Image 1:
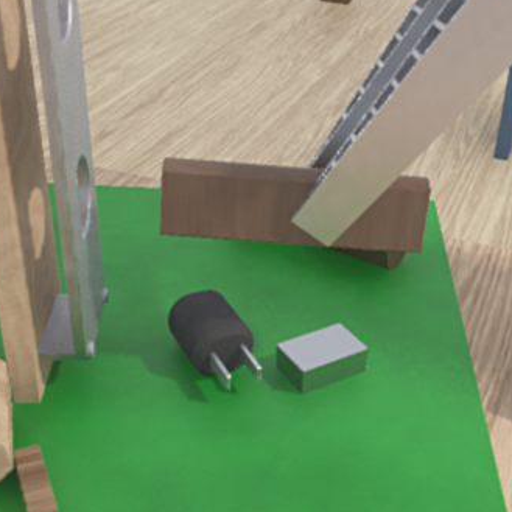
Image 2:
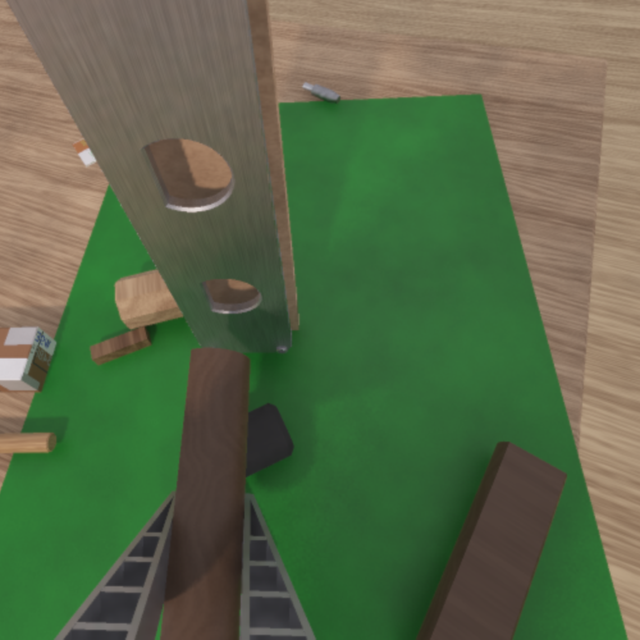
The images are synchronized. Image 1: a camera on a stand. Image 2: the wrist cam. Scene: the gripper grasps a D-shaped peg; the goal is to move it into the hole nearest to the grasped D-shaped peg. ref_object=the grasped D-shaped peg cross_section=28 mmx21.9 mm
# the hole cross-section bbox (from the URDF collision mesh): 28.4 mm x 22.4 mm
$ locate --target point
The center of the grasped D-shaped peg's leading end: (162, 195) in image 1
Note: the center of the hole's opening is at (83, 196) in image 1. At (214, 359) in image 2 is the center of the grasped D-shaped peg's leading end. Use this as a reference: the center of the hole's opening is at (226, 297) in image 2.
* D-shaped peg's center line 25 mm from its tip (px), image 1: (232, 201)
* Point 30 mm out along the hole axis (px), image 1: (166, 198)
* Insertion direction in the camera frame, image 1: [-1.00, -0.01, -0.03]
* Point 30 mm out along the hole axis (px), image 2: (221, 364)
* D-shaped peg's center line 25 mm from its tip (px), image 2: (209, 426)
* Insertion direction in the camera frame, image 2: [0.03, -0.84, 0.54]
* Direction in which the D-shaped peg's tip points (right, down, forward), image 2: [0.03, -0.87, 0.49]
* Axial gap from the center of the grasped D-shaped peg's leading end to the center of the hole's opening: 28.9 mm
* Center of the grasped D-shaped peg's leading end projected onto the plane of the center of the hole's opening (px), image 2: (219, 295)
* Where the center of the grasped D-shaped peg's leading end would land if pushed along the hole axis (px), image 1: (81, 194)
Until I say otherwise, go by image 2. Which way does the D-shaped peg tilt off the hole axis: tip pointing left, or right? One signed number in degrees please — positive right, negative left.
0
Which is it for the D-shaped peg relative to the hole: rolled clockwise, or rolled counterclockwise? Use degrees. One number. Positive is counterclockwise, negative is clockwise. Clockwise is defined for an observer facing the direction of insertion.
-9
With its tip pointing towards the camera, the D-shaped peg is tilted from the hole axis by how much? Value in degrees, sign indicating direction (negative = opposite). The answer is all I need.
3
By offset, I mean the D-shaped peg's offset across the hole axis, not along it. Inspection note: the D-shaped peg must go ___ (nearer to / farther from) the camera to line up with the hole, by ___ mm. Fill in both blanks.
Farther from, 1.6 mm
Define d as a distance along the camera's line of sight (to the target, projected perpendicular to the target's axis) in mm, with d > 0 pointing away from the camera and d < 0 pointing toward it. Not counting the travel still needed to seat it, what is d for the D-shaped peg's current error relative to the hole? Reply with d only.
-1.6
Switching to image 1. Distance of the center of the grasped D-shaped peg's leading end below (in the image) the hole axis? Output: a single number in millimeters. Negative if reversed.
-0.8
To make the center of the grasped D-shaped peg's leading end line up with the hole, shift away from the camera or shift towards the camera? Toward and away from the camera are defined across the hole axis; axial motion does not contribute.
Away
